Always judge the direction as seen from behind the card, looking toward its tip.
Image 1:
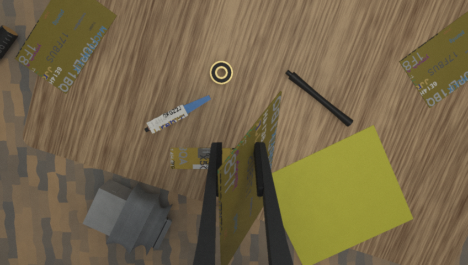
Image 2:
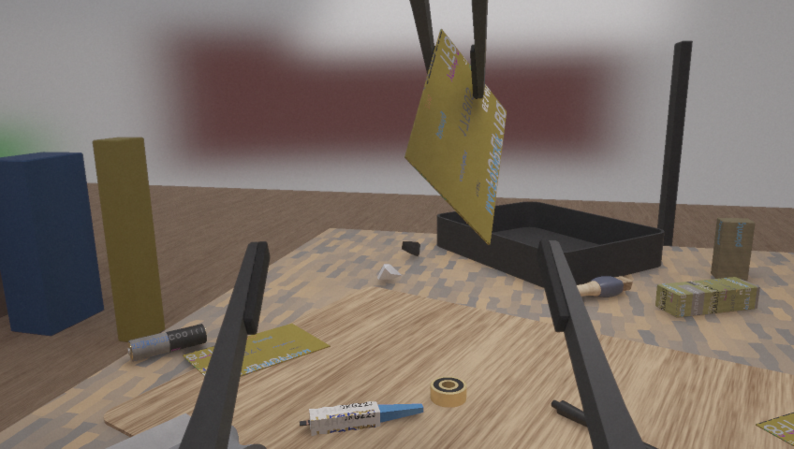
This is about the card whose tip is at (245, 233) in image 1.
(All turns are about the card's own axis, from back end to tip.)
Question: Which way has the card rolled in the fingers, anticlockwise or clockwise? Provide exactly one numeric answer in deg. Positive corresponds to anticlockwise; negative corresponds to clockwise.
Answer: -31.1
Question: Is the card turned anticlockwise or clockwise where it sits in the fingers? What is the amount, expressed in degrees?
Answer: 31.1° clockwise
